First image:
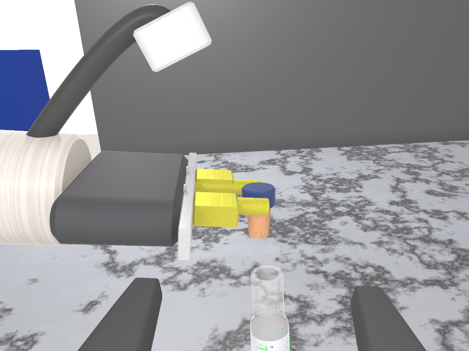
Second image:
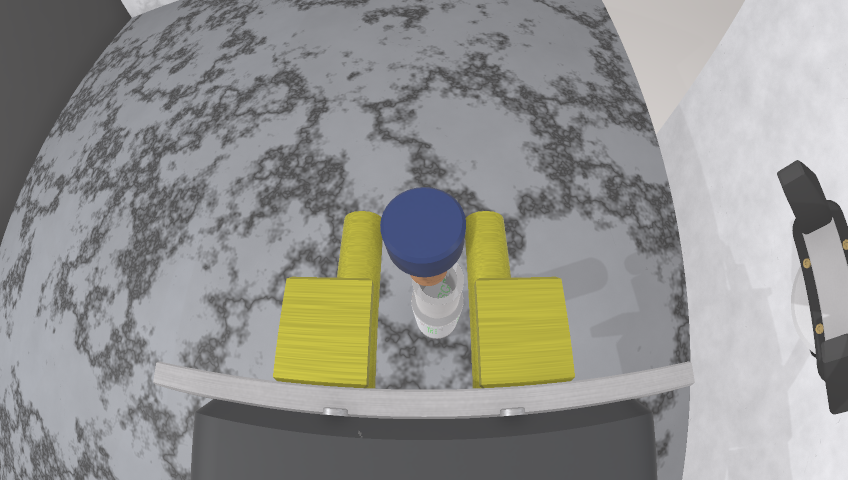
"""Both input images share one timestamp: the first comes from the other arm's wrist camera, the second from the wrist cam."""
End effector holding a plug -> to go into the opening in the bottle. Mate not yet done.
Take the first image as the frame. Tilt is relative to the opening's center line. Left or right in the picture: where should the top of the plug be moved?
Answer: Left
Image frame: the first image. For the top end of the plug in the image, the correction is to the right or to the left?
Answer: left
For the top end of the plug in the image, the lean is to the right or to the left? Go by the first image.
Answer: right
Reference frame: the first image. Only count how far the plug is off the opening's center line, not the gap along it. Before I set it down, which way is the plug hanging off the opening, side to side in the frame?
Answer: Left
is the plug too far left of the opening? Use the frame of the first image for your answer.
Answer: yes
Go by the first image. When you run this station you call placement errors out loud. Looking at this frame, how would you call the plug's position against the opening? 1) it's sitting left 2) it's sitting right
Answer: 1
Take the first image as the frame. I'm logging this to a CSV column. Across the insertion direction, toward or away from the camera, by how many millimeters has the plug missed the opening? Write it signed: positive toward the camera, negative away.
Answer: -3.1
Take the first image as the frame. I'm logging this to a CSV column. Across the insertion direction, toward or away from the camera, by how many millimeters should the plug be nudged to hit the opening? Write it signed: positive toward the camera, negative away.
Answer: 3.1
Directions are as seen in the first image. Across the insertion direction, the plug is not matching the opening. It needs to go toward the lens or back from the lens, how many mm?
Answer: Toward the lens, 3.1 mm.
